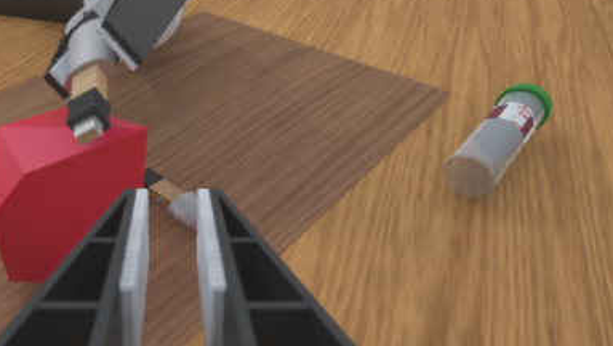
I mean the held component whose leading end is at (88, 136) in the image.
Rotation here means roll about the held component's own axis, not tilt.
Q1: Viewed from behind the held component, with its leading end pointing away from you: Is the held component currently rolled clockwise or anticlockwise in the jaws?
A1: anticlockwise
